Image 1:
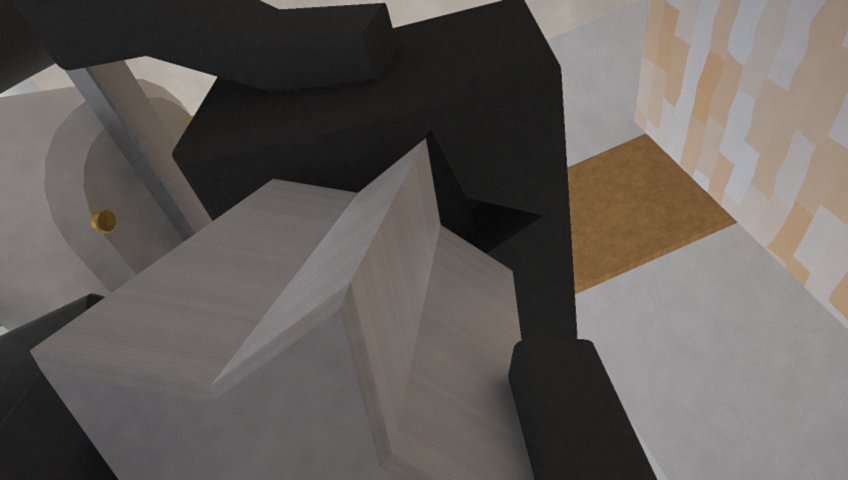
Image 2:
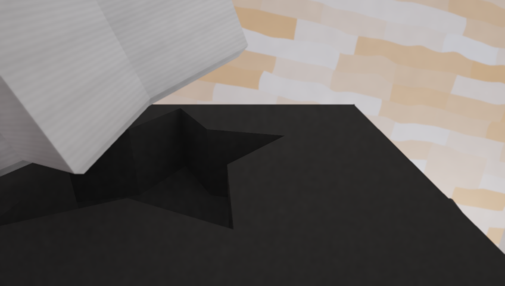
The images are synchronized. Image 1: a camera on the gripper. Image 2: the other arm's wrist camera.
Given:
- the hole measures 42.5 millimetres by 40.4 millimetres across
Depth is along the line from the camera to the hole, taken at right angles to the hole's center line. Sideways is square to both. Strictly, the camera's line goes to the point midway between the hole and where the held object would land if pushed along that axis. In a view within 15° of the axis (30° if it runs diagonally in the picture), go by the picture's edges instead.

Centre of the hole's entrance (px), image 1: [418, 239]
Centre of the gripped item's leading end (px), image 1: [381, 258]
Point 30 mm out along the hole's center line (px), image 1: [424, 383]
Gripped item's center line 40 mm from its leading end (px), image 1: [307, 424]
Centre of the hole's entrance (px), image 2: [153, 153]
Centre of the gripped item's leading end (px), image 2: [98, 113]
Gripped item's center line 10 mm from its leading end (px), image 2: [50, 39]
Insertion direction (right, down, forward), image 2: [0.00, 0.91, 0.42]
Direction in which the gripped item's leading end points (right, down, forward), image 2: [0.36, 0.82, 0.44]
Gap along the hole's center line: 8.4 mm
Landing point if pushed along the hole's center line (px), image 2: [110, 170]
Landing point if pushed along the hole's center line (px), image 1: [382, 225]
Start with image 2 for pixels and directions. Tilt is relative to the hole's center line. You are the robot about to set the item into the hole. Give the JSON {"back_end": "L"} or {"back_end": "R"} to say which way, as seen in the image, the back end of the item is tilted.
{"back_end": "L"}
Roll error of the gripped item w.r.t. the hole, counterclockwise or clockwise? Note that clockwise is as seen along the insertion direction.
Clockwise
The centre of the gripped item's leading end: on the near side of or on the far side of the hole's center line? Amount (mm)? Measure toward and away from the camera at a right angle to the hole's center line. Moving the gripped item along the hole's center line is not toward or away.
Near side, 3.2 mm
